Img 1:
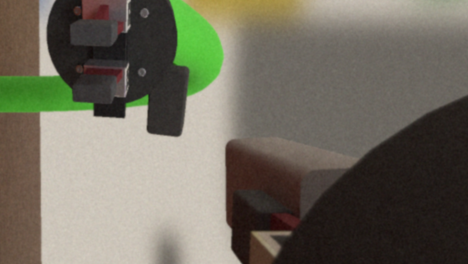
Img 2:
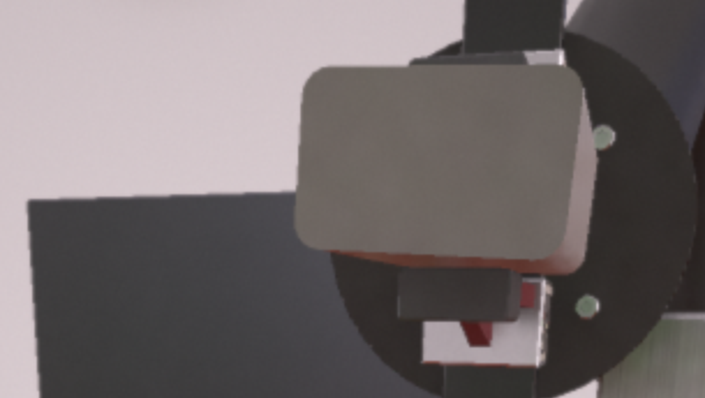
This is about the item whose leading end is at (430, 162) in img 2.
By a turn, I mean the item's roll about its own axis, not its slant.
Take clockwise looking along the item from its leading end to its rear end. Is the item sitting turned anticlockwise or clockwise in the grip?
clockwise

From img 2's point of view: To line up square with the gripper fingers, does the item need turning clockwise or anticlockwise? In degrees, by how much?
2.6 deg anticlockwise
